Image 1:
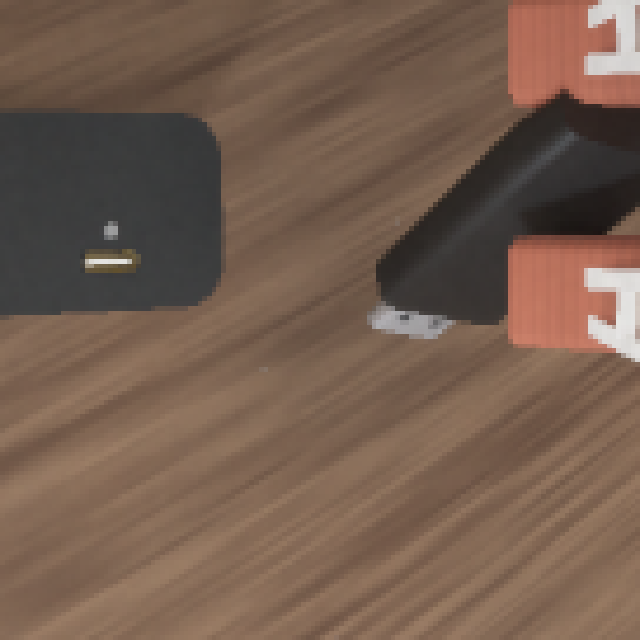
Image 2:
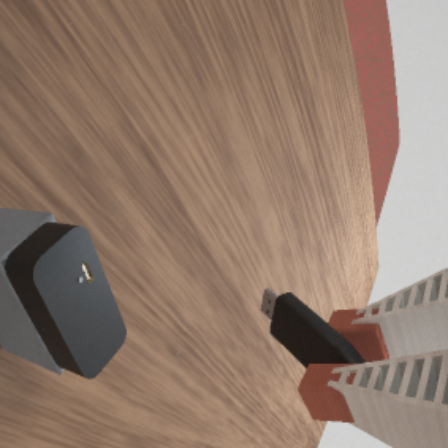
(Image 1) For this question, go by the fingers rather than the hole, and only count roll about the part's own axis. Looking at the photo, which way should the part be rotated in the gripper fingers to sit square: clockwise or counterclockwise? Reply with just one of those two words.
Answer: counterclockwise

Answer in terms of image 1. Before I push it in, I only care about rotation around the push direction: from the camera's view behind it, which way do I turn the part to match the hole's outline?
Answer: Counterclockwise

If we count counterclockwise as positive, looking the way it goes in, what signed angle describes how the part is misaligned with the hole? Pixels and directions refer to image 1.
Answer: -14°

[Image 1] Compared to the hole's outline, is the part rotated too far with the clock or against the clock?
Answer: with

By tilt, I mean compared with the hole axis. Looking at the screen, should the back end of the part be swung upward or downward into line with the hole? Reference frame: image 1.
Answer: downward

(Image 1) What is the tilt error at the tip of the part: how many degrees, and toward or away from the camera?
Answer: 6° away from the camera

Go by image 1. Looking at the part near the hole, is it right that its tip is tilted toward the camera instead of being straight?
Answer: No

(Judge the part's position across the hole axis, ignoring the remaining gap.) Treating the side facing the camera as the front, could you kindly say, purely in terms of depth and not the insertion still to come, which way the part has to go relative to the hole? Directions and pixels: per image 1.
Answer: Toward the front

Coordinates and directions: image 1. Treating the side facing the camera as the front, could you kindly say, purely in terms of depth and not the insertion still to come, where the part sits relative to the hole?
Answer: Behind it

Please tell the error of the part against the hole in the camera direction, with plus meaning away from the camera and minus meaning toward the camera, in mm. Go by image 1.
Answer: +1.8 mm

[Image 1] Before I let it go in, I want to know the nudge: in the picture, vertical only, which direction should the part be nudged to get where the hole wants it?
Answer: Up

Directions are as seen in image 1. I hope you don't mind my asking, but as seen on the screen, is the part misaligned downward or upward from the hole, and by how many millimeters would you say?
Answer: Downward, 5.1 mm
